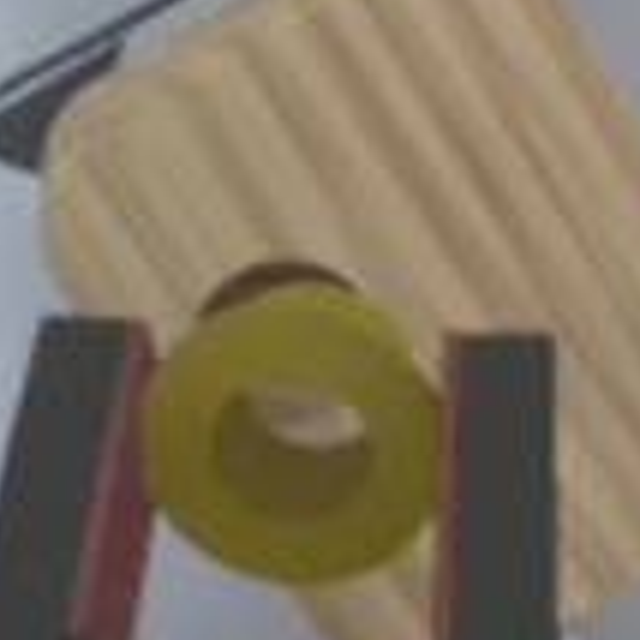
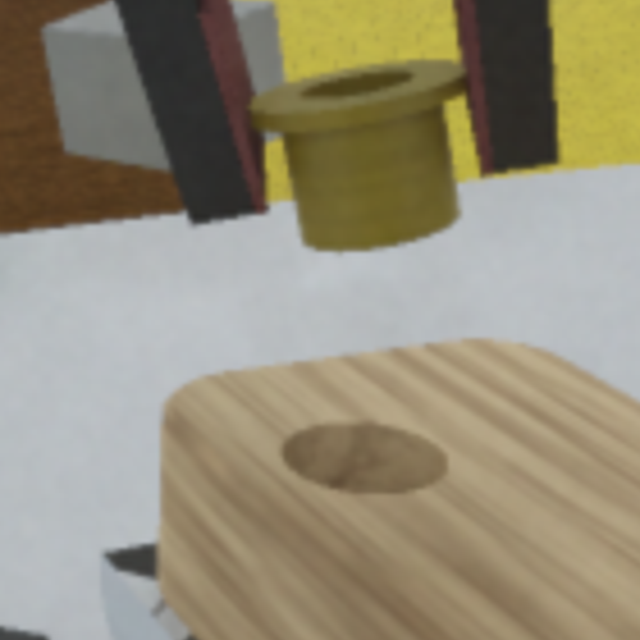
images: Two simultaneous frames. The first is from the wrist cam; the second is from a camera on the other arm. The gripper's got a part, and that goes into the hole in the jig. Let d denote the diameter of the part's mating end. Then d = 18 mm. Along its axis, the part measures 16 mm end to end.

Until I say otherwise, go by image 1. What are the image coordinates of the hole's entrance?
(284, 345)

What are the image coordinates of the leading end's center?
(314, 379)

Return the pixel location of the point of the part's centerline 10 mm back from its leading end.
(299, 423)

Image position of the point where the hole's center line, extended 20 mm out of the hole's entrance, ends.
(311, 420)

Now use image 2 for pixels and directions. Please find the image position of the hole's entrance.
(365, 456)

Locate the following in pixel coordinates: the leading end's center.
(381, 225)

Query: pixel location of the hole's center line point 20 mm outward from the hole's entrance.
(380, 288)

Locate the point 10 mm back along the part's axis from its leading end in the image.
(365, 138)

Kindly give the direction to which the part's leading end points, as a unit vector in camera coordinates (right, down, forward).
[0.14, 0.93, 0.34]

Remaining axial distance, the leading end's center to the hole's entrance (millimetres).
25.2 mm

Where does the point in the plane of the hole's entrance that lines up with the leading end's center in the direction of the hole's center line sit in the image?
(362, 434)

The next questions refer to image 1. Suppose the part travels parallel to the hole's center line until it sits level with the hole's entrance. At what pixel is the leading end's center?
(280, 289)

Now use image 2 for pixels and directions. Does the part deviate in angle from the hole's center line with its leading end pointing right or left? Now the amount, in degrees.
15° right

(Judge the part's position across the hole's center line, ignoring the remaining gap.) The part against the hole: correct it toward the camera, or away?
toward the camera

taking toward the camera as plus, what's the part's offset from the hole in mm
-6.1 mm
